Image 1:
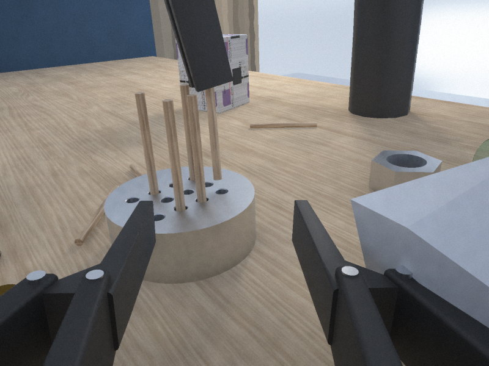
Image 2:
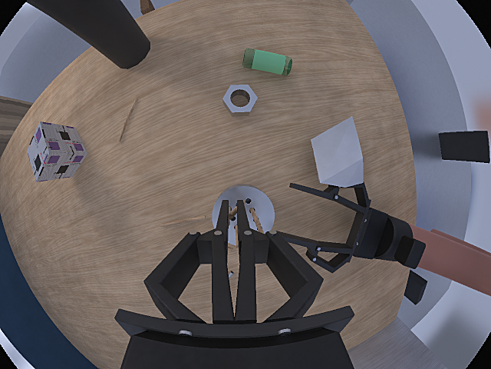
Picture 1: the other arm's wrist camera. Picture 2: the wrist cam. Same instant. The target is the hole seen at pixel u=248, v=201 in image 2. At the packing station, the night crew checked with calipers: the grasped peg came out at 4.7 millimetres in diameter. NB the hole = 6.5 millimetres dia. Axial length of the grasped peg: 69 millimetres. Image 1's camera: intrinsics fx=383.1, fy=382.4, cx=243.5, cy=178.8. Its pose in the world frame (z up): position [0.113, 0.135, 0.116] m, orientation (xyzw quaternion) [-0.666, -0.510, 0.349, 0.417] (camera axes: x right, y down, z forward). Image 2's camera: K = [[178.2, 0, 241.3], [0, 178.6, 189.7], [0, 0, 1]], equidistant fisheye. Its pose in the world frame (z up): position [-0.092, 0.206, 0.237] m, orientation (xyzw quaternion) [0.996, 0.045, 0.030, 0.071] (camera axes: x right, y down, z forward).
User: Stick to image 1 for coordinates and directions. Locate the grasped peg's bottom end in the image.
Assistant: [217, 179]
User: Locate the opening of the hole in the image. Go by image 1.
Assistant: [221, 191]
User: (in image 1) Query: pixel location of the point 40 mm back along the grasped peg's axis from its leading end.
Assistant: [211, 104]
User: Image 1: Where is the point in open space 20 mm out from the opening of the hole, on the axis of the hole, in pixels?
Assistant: [219, 156]
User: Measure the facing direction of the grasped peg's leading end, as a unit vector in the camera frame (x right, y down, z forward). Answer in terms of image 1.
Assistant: [0.07, 0.98, 0.20]
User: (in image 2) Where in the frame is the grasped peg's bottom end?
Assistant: [243, 202]
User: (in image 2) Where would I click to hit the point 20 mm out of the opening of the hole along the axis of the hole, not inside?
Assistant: [249, 204]
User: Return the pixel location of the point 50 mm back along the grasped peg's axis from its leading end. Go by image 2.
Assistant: [234, 211]
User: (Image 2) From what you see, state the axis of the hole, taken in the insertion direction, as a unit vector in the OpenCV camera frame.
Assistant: [-0.05, -0.14, 0.99]
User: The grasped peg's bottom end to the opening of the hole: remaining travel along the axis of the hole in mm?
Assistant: 5 mm
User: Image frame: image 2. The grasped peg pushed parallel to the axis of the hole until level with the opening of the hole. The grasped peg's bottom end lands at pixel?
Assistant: [243, 201]
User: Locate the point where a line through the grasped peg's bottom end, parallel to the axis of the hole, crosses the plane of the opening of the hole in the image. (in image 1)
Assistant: [218, 186]
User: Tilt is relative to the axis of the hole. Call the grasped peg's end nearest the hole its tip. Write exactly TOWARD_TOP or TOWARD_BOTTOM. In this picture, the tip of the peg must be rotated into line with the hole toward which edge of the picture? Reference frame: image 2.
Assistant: TOWARD_TOP
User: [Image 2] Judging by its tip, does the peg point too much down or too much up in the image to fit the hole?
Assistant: down
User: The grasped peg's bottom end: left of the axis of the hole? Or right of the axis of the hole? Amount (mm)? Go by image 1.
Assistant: left, 1 mm
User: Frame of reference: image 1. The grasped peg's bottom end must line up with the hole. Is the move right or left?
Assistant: right
